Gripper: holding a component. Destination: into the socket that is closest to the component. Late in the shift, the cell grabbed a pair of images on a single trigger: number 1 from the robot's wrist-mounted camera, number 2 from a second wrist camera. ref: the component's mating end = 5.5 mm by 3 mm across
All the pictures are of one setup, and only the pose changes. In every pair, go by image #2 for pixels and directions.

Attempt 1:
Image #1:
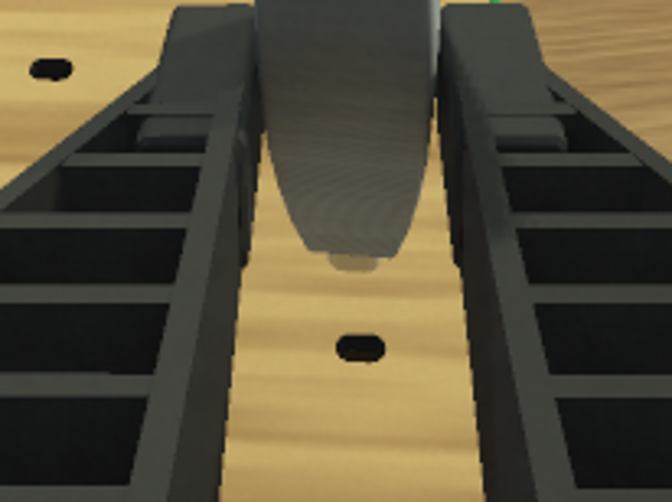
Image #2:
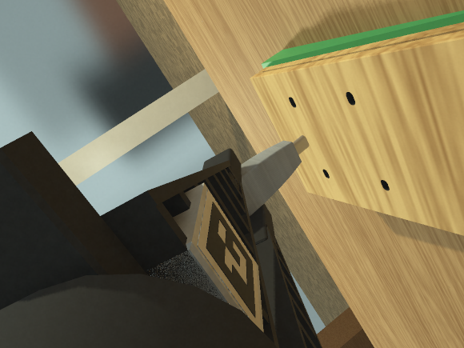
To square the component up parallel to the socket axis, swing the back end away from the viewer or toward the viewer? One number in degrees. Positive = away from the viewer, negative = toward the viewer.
0
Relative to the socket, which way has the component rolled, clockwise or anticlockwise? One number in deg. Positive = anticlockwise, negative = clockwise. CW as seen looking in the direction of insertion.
-3
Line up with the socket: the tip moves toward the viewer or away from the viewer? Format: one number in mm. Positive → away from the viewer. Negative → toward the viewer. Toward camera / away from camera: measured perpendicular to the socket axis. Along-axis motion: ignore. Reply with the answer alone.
2.7
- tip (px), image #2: (305, 140)

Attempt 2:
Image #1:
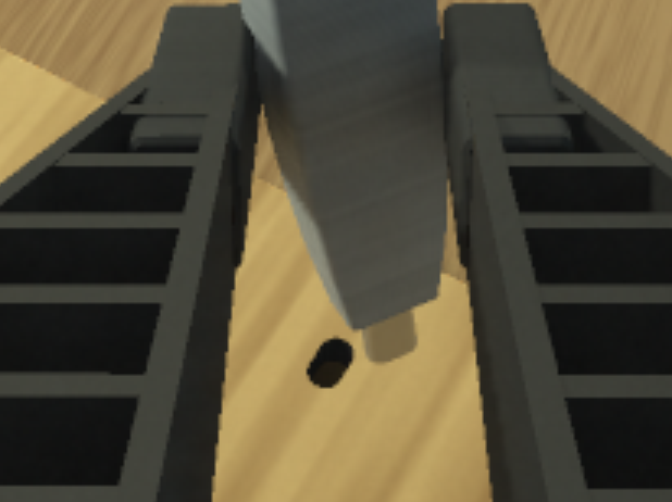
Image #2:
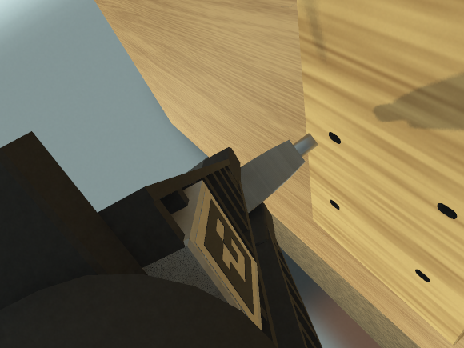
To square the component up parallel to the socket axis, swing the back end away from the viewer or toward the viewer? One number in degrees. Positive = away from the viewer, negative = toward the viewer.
-21
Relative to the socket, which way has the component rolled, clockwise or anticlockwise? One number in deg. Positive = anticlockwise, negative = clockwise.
-36
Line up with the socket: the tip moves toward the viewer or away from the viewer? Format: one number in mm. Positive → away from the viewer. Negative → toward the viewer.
5.4
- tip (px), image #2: (313, 138)

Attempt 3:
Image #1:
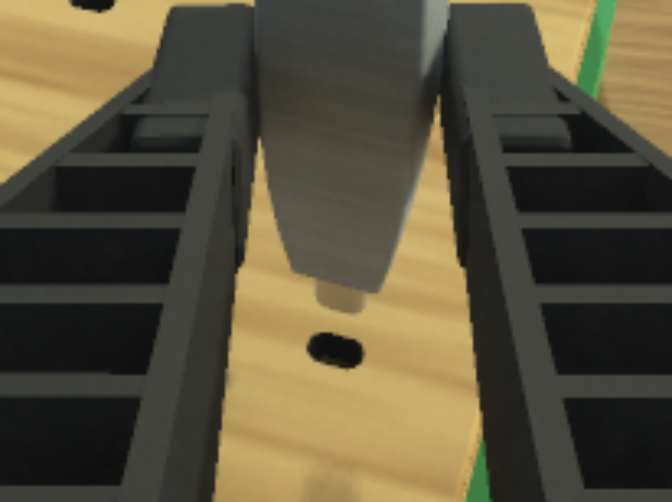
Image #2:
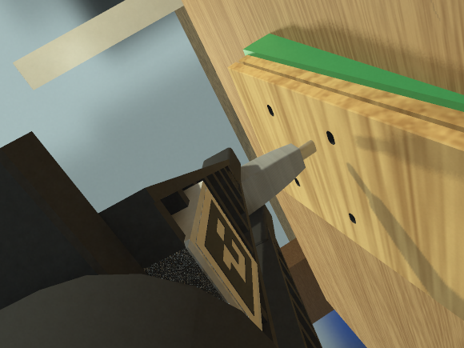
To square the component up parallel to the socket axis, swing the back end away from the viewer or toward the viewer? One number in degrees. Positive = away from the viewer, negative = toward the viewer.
-2
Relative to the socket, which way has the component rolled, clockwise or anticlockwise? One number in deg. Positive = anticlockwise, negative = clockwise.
0
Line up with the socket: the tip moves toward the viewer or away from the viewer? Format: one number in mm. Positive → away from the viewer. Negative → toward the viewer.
-1.7
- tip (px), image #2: (313, 145)

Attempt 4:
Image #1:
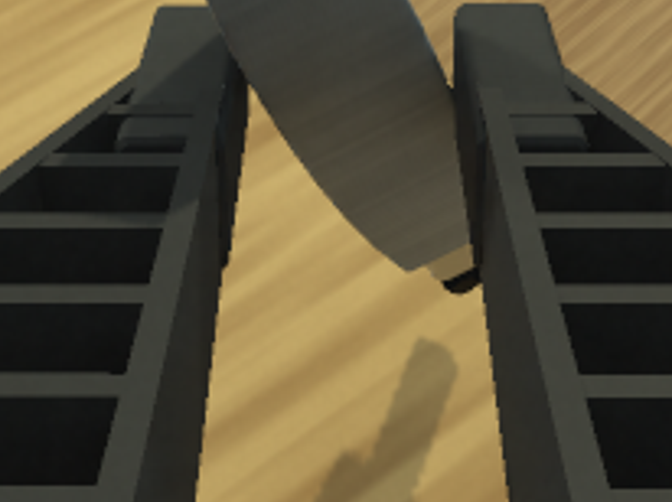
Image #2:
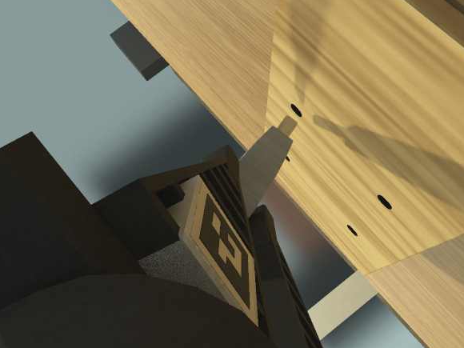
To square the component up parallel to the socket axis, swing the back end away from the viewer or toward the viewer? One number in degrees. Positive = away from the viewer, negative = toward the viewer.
-2
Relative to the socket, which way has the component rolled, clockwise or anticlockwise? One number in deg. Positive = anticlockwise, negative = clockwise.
-19
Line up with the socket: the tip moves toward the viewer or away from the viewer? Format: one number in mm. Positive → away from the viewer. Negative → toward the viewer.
0.7
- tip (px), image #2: (291, 119)
